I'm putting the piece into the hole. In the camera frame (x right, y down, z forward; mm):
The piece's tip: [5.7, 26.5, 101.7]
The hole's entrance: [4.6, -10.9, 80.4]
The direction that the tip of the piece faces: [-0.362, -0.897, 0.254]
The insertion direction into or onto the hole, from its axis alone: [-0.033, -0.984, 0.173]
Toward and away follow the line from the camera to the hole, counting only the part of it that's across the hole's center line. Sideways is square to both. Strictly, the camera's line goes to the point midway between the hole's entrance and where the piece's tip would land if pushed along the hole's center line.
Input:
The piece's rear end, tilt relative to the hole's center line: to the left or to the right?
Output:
Right
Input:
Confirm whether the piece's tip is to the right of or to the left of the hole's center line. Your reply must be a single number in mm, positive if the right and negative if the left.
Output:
-1.6
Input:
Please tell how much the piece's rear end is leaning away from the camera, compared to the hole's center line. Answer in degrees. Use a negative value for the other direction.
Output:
-4.6
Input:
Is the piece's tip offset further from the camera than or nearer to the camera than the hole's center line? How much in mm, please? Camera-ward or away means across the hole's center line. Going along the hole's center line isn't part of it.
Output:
27.5 mm further
